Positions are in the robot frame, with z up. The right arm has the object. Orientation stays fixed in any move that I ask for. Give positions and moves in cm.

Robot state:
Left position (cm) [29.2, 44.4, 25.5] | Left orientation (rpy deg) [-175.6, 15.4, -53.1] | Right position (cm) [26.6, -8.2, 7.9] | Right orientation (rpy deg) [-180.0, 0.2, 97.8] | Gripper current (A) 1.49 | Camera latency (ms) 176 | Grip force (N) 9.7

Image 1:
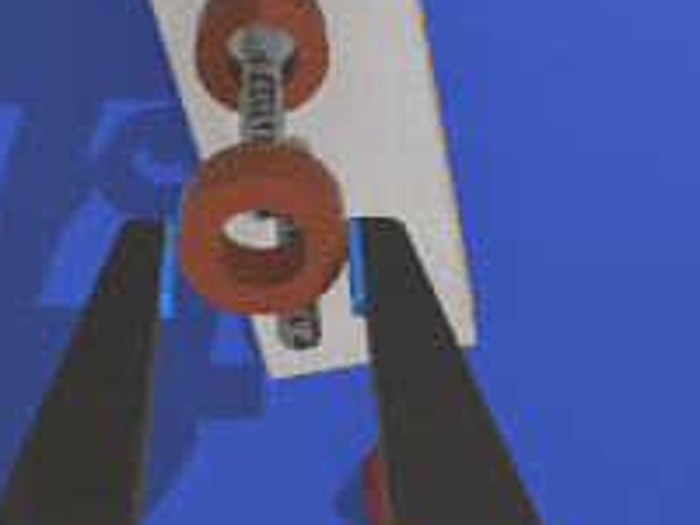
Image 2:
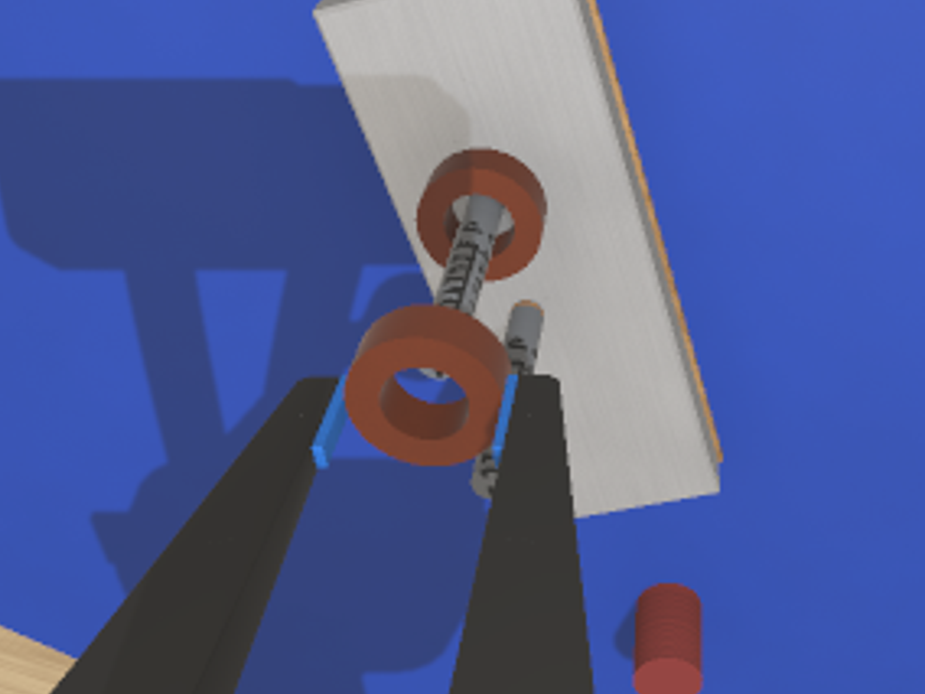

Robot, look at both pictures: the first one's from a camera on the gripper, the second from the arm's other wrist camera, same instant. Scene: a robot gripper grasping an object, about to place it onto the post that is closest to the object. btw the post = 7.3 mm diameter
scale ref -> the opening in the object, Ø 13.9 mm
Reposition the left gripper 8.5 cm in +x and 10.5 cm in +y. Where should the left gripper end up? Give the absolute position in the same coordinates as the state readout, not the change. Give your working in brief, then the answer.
Now at [29.2, 44.4, 25.5]
Move by [8.5, 10.5, 0.0]
x: 29.2 + 8.5 = 37.7
y: 44.4 + 10.5 = 54.9
z: 25.5 + 0.0 = 25.5
So: [37.7, 54.9, 25.5]
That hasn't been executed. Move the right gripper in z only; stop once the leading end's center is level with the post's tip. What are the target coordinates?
[26.6, -8.2, 7.7]
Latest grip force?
9.7 N
